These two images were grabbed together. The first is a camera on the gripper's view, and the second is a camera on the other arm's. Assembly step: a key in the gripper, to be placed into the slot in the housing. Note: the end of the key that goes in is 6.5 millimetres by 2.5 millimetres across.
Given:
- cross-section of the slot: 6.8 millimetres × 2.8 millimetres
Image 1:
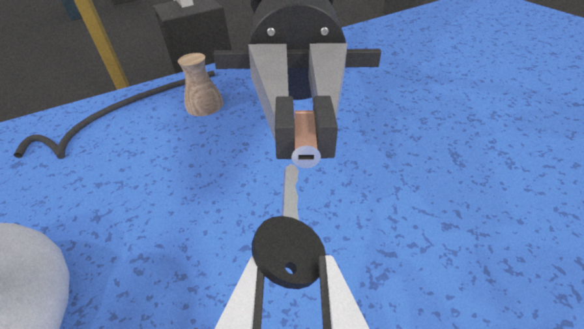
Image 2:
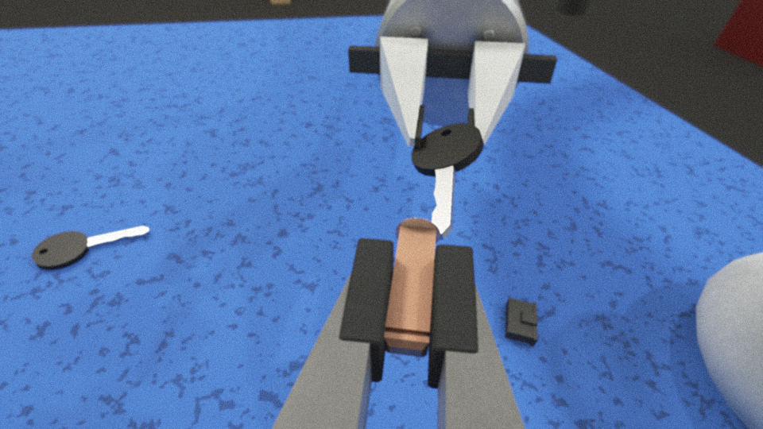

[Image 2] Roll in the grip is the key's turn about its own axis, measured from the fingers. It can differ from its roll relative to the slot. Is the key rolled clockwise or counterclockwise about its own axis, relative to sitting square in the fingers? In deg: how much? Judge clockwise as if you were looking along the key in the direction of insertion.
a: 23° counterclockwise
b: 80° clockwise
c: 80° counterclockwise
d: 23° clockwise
d
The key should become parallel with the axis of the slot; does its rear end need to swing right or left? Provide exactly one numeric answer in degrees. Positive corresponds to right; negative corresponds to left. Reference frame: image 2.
-1
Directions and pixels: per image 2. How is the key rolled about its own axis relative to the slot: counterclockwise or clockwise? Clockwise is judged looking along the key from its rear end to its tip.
clockwise
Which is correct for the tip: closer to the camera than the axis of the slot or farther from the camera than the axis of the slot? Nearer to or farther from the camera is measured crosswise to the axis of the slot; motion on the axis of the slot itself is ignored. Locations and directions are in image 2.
farther
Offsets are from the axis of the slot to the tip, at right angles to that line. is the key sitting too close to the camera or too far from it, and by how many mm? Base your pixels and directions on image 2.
too far from the camera, 3 mm
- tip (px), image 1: (292, 166)
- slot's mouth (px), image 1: (306, 157)
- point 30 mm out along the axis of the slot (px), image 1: (308, 209)
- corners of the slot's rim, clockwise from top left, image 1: (298, 154), (314, 154), (313, 159), (298, 159)
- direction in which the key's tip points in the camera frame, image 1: [0.02, -0.65, 0.76]
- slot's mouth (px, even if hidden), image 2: (417, 234)
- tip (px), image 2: (439, 236)
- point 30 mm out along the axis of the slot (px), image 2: (424, 167)
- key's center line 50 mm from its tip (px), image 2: (447, 137)
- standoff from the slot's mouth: 3 mm
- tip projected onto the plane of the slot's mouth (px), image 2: (439, 243)
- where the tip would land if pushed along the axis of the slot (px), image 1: (292, 162)
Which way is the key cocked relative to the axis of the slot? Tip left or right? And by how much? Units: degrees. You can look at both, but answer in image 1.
right, 1°
